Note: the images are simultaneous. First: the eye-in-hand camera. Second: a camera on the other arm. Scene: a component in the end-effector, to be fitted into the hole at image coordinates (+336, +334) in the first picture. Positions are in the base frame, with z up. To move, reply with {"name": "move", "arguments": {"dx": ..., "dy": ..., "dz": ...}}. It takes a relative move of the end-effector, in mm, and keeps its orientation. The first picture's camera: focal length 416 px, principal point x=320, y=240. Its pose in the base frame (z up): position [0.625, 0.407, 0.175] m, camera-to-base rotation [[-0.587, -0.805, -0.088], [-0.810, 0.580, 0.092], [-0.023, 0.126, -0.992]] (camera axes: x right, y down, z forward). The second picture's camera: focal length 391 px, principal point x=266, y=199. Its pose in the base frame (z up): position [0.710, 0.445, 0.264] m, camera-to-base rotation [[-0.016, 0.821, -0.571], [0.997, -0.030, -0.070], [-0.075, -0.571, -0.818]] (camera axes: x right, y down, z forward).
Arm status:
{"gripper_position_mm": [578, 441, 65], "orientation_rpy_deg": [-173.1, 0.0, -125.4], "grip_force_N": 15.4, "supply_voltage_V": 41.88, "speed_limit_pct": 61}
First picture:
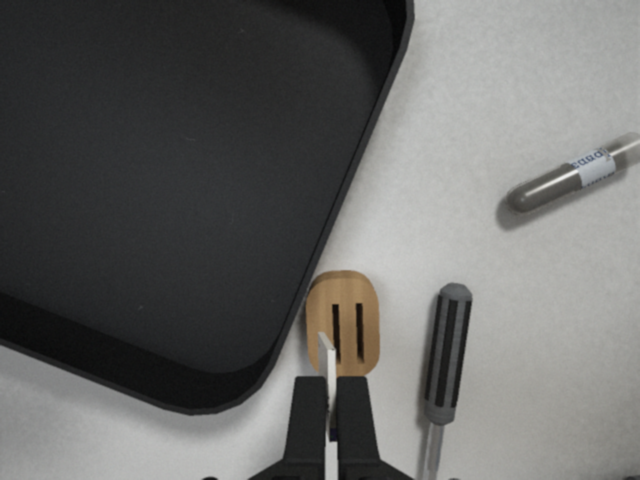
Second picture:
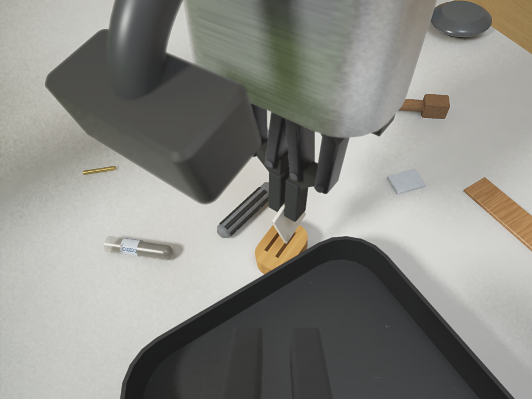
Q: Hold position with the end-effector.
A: {"name": "move", "arguments": {"dx": 0, "dy": 0, "dz": 0}}
